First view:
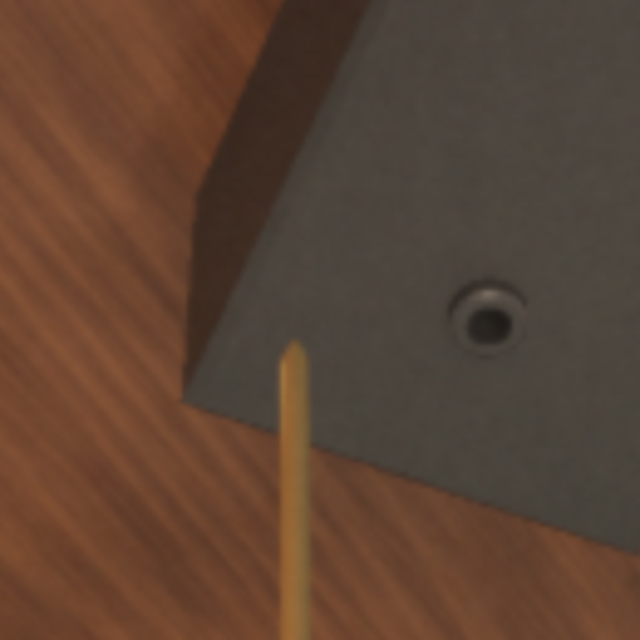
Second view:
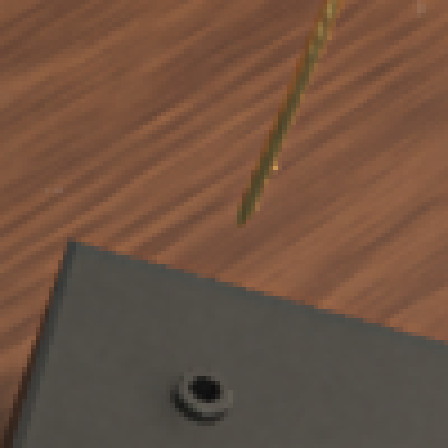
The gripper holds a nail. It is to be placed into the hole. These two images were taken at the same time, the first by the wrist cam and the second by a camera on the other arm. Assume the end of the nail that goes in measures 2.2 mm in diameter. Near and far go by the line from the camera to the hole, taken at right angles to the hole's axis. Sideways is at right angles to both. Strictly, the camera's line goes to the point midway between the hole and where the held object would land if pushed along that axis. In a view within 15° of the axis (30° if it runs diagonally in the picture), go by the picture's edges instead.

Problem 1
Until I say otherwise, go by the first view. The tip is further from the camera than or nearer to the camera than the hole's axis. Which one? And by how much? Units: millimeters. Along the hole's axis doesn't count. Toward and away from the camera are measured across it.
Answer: 7.1 mm nearer
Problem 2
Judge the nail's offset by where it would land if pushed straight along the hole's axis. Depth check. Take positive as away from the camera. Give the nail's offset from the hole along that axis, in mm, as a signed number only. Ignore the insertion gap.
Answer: -7.1
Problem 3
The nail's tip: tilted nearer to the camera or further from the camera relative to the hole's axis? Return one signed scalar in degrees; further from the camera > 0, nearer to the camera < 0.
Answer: 0
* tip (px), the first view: [295, 340]
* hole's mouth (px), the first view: [489, 326]
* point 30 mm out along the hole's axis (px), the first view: [516, 540]
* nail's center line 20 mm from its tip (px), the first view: [295, 487]
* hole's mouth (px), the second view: [205, 389]
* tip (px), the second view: [238, 227]
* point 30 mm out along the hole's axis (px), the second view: [274, 232]
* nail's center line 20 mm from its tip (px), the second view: [284, 117]
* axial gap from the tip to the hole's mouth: 10.5 mm
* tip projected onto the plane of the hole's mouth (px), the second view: [216, 281]
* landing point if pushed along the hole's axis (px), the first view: [295, 272]
